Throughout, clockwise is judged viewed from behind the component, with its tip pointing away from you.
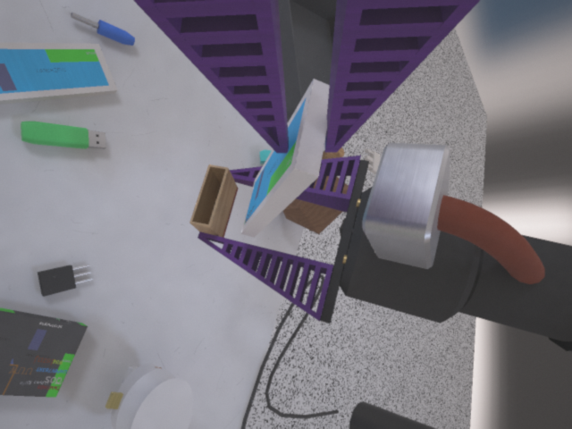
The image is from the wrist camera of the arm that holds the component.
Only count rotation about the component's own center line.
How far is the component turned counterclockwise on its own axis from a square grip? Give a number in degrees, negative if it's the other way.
-11
